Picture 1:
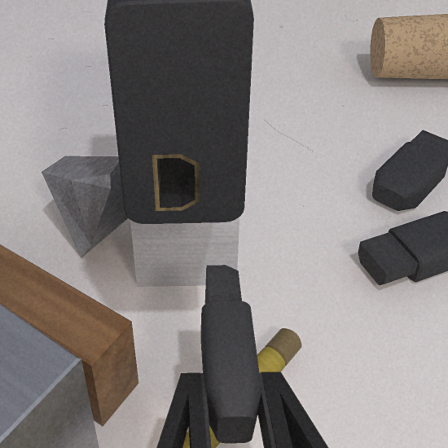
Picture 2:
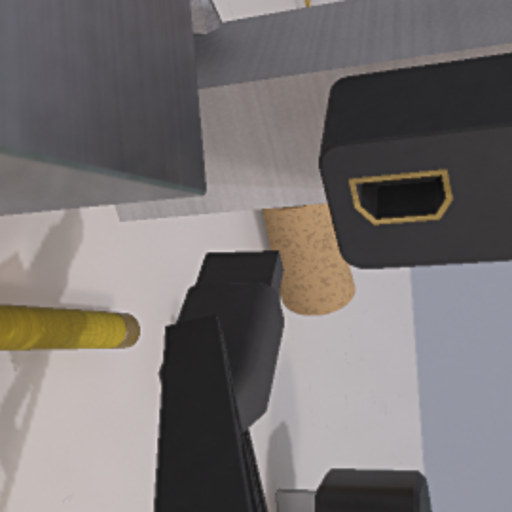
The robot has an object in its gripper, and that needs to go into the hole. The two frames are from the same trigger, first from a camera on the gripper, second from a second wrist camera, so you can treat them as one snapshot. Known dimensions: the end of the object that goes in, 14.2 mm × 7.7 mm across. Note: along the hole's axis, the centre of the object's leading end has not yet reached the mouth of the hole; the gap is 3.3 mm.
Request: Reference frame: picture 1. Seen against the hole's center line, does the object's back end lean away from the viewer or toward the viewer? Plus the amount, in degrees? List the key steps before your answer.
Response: If it were straight, the object would be seen about 50° from end-on
It's seen about 52° from end-on
Its back end leans 52 - 50 = 2° away from the viewer, so its tip points toward the viewer
Final answer: Away, 2 degrees
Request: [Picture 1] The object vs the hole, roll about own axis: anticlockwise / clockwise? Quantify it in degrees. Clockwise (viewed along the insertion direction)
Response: Clockwise, 1 degree
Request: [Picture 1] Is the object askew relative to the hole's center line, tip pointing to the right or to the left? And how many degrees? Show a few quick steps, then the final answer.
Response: Tip at (221, 283)
30 mm back along its center line: (232, 396)
If it were straight, that would be at (229, 394)
The difference has a component of 2.4 px to the right
At about 4.78 px/mm, that's 2.4 / 4.78 = 0.5 mm
Its back end leans asin(0.5 / 30) = 1° that way, so its tip points to the left
Final answer: Left, 1 degree
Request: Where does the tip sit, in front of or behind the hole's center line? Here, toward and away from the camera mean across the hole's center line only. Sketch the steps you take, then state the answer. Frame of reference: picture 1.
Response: Picture 1: tip at (221, 283), hole at (176, 183)
Picture 2: tip at (246, 267), hole at (401, 198)
Let g be the gap along the axis, d the offset away from picture 1's camera, and s the offset to the right in picture 1
s ≈ 9.2 mm
In picture 1 it looks 24.5 mm out along the axis: 0.66 g + 0.75 d - 0.03 s = 24.5
In picture 2 it looks -27.8 mm across the axis (right is positive): -0.98 d + 0.2 s = -27.8
Solving: g = 3.2 mm, d = 30.2 mm
Final answer: Behind
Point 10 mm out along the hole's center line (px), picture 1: (177, 215)
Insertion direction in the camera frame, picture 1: [0.03, -0.64, 0.77]
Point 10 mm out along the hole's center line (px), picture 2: (401, 231)
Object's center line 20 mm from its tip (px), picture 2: (226, 340)
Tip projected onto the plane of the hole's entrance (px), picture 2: (249, 256)
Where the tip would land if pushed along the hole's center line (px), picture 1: (220, 272)
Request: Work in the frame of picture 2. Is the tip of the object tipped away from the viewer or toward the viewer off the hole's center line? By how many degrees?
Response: Toward, 1 degree
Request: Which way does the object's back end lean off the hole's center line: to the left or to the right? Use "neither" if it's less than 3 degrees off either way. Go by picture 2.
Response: neither
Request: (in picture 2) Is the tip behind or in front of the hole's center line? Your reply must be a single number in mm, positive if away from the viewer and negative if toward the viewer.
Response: +18.7
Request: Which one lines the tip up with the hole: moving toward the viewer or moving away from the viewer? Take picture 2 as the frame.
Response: Toward
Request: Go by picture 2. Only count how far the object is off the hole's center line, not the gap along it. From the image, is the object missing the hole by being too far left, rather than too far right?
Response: Yes
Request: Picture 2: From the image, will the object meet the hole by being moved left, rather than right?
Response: No
